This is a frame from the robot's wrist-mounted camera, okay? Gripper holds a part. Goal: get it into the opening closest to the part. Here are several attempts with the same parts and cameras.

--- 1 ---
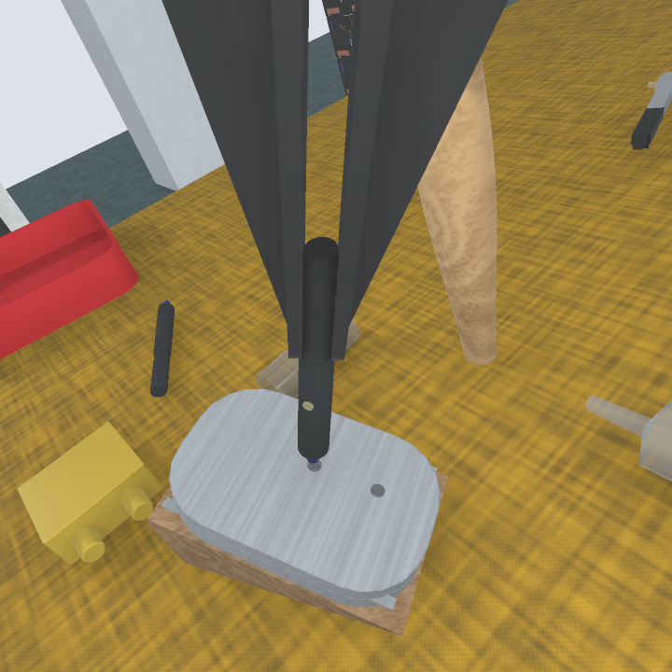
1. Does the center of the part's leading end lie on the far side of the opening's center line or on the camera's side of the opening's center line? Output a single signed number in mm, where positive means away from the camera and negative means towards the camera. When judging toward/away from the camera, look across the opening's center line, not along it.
0.8

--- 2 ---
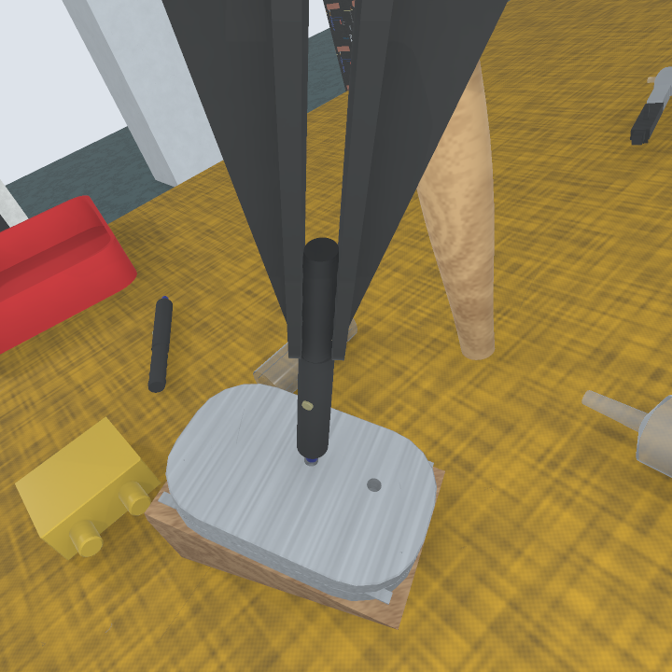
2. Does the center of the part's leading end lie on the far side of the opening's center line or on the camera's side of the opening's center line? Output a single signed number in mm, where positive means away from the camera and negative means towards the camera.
0.0

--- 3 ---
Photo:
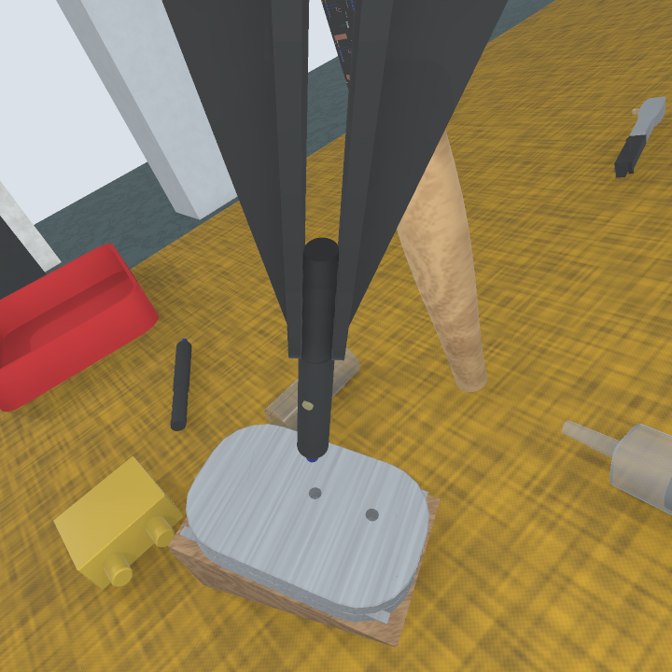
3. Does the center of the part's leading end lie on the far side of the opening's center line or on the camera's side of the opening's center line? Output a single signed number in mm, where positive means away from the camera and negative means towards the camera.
-1.2

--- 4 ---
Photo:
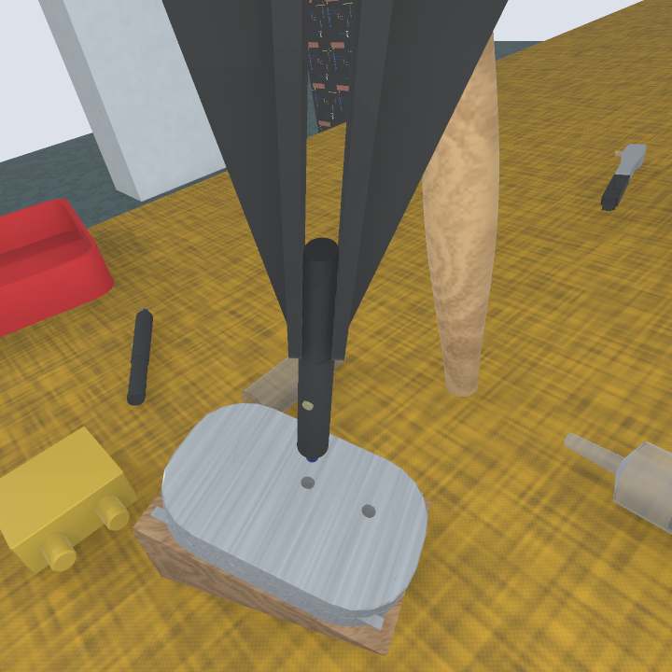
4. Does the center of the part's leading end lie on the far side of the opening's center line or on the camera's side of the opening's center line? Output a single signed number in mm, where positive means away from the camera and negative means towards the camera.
3.5

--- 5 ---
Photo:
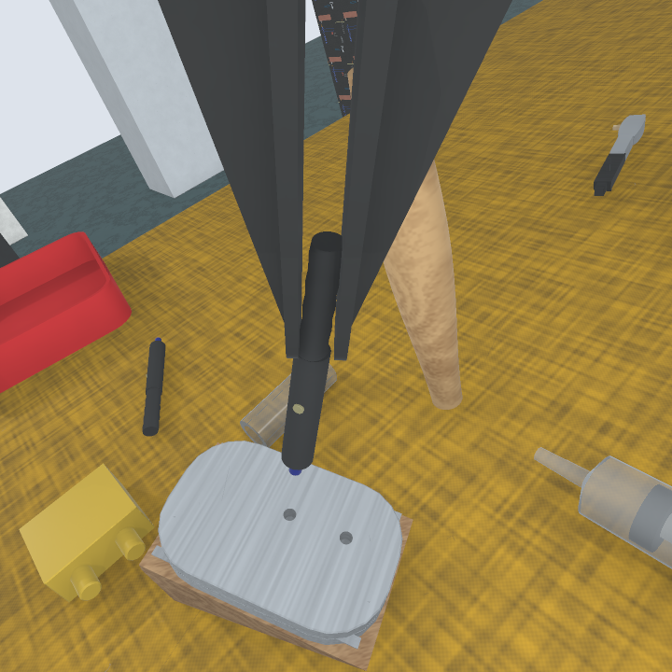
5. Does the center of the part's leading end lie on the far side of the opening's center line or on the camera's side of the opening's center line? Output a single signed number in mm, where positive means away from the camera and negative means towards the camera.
-0.2
